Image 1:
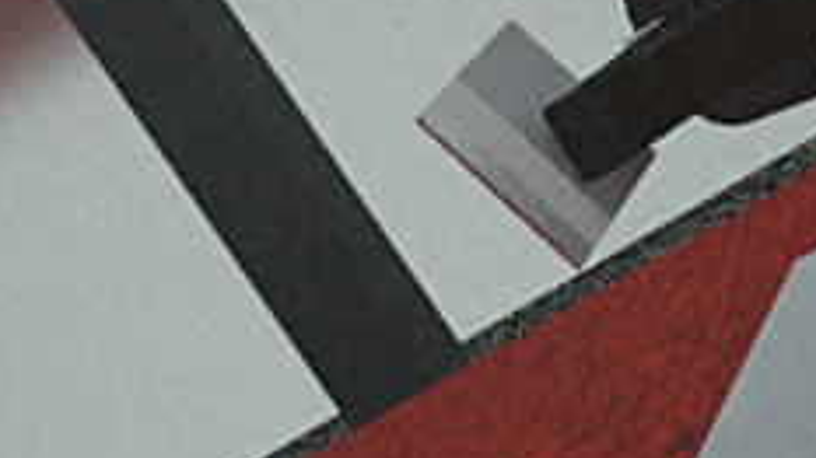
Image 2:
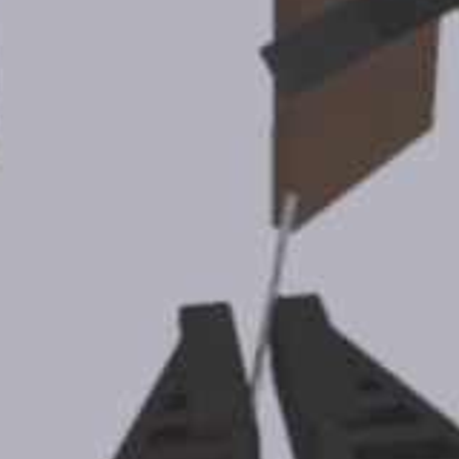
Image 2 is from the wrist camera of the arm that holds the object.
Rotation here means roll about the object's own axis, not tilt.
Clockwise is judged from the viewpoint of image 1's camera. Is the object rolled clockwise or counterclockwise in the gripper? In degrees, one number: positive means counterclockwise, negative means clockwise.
8
